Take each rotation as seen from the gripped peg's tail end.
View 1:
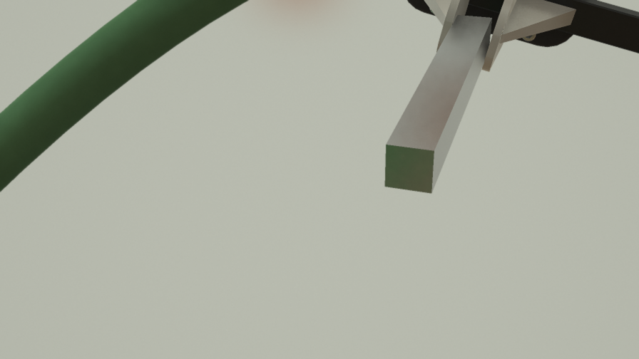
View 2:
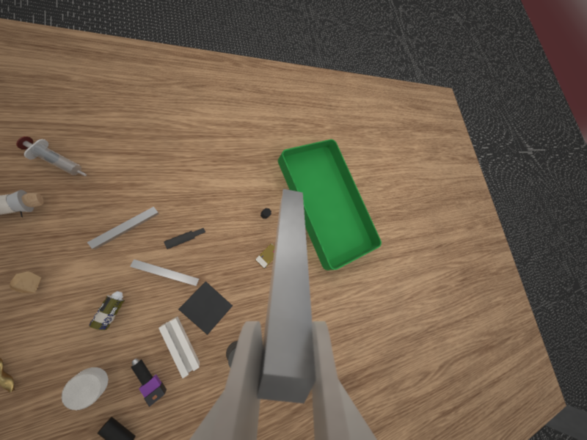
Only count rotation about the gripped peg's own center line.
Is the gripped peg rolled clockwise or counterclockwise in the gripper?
Clockwise

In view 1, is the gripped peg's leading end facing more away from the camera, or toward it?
Toward

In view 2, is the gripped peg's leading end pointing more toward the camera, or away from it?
Away
